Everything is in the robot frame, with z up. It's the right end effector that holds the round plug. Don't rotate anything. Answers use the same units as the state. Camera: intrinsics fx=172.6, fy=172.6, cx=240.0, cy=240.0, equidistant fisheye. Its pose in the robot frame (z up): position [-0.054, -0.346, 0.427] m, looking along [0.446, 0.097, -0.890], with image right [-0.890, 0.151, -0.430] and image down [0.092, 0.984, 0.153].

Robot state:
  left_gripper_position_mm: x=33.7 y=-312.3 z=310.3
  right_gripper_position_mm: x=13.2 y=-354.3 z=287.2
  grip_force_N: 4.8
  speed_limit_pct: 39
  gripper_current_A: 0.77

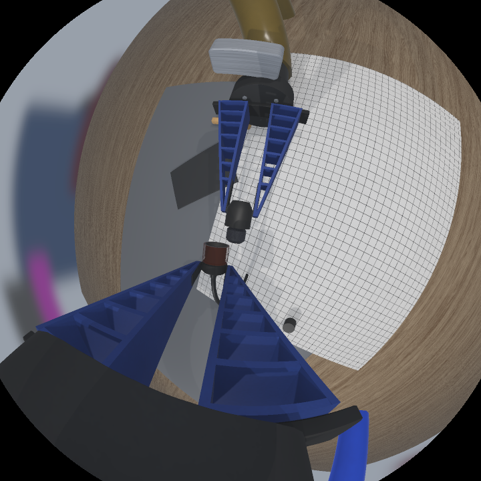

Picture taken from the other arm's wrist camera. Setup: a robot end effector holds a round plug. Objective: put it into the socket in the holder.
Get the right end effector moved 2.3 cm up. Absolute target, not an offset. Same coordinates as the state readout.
x=13.2 y=-354.3 z=310.2
